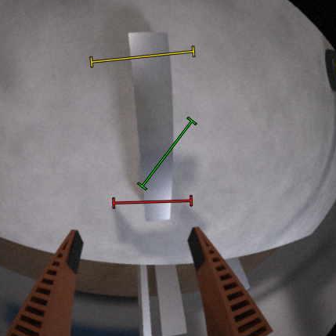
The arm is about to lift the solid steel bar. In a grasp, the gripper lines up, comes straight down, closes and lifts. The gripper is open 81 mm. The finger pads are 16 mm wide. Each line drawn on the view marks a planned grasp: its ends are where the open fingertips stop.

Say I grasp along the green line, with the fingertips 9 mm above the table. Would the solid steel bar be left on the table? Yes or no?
Yes
